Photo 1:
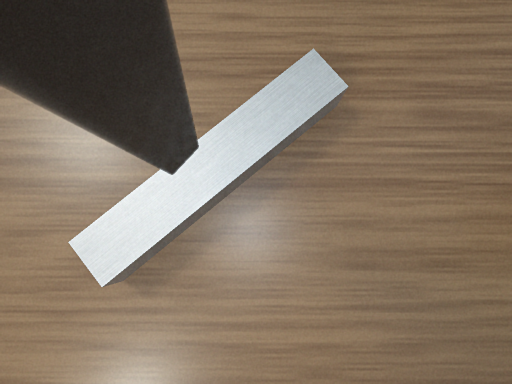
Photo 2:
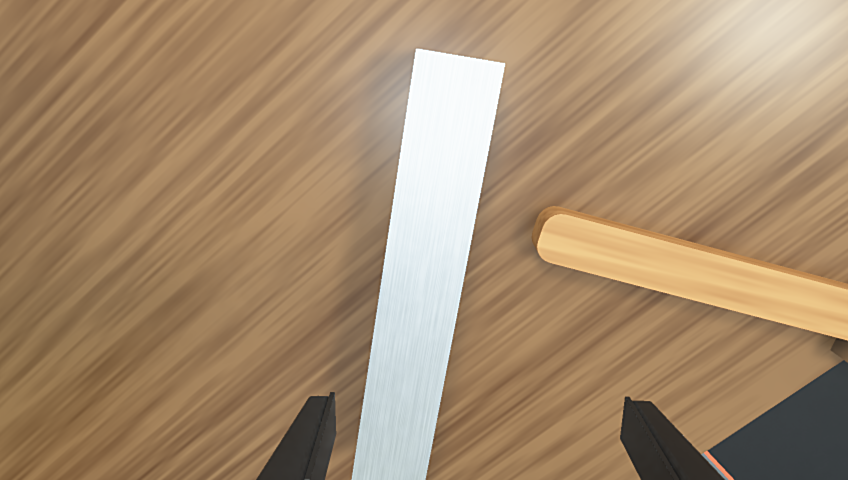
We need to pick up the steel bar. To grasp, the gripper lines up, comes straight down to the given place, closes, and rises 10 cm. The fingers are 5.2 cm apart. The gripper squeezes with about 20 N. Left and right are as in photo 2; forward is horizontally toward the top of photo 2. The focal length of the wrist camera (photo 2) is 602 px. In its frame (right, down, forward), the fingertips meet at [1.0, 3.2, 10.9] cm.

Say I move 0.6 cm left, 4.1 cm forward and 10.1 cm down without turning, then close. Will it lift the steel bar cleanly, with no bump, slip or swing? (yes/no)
no

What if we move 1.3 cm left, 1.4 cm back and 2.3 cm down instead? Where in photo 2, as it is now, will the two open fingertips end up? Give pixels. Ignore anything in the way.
[296, 411] and [527, 414]

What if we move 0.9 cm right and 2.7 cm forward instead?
[379, 272] and [687, 276]

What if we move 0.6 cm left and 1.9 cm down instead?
[321, 362] and [565, 365]

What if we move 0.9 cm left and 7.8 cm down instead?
[345, 270] and [515, 273]

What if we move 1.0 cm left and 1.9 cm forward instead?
[272, 318] and [572, 322]

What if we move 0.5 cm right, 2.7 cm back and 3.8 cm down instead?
[380, 423] and [583, 426]
